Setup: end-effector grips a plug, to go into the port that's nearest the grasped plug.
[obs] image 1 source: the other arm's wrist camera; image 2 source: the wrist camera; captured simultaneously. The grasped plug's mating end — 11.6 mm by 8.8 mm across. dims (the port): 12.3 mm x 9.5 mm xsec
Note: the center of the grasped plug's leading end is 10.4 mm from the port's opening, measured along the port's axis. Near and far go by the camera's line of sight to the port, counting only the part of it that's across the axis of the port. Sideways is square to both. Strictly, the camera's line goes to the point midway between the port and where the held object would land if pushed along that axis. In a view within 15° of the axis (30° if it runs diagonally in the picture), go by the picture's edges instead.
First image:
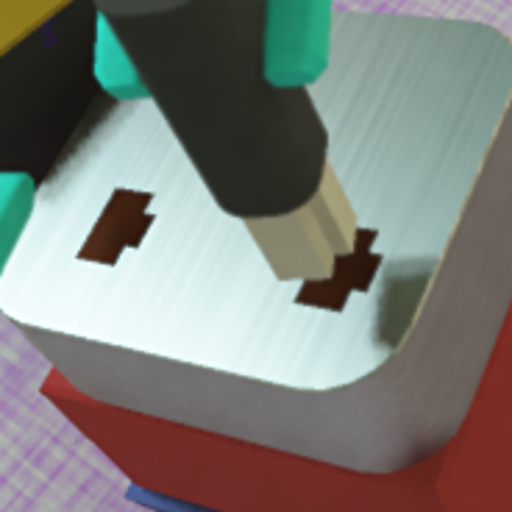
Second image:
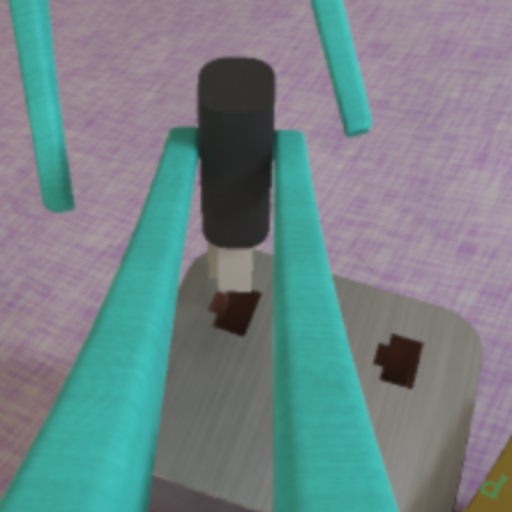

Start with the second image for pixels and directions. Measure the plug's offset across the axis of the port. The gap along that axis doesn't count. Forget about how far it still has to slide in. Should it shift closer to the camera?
Yes
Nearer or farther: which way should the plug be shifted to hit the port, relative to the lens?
Nearer
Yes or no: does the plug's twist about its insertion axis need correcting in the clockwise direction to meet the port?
Yes
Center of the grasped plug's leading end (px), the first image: (311,239)
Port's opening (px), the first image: (336,266)
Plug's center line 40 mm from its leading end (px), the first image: (194,24)
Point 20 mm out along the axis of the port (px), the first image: (274,174)
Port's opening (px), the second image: (237,309)
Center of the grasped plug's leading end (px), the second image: (236,269)
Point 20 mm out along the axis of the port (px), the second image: (246,253)
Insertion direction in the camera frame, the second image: [-0.11, 0.77, 0.63]
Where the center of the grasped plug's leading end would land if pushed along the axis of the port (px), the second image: (231,297)
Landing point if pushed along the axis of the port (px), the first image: (343,285)
